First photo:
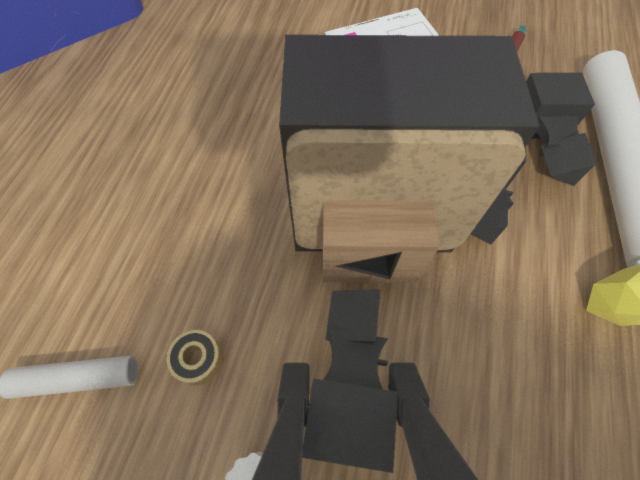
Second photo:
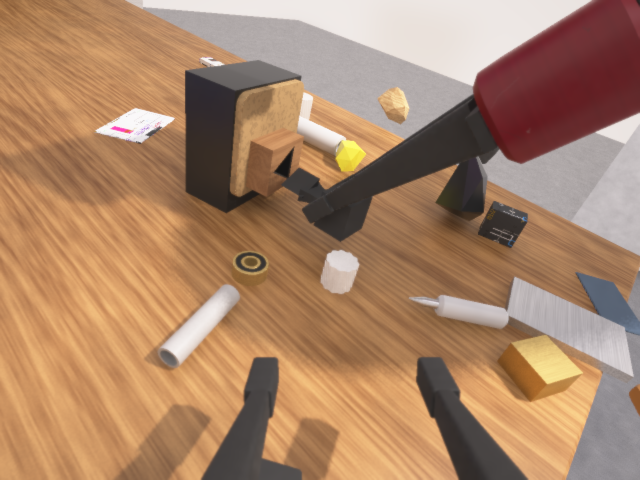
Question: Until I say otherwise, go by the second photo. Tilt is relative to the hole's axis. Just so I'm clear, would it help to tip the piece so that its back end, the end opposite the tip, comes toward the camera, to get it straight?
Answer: No

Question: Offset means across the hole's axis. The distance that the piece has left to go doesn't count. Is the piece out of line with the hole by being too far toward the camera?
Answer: Yes

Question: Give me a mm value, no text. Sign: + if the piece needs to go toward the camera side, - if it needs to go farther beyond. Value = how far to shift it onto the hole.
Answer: -1

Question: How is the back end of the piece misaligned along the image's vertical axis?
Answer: Tilted down

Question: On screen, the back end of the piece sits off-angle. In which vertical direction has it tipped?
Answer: Down

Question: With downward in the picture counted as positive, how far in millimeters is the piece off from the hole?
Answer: +8 mm

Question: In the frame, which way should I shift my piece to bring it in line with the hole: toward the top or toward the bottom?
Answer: top

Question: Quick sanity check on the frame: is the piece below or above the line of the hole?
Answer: Below
